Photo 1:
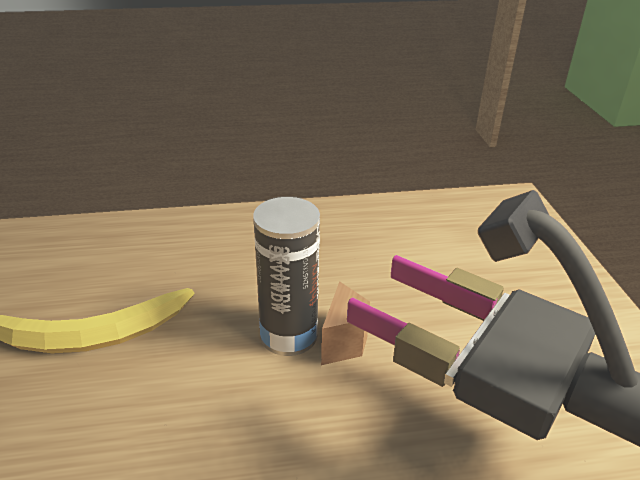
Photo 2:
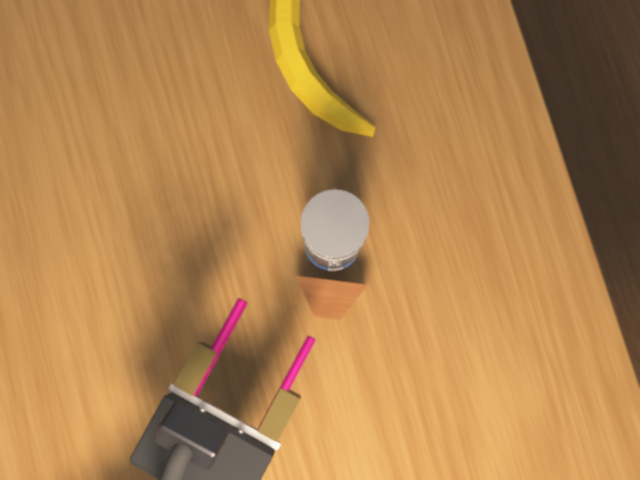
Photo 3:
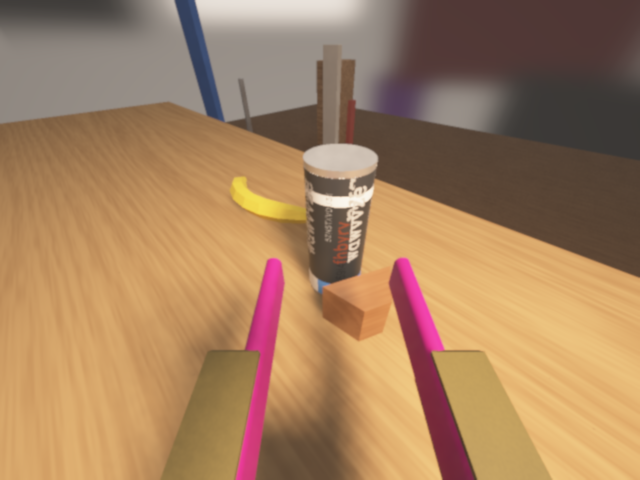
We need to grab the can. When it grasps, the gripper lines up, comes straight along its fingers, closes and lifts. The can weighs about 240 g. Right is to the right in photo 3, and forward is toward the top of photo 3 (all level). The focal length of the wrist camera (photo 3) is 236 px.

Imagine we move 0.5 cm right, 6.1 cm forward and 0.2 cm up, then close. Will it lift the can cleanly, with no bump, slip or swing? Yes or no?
No

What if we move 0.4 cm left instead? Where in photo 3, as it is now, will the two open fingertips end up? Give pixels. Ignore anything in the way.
(275, 272) and (382, 271)

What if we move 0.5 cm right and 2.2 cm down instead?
(297, 298) and (393, 298)

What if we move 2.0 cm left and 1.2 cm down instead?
(250, 286) and (350, 286)

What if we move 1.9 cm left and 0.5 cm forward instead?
(248, 265) and (352, 264)
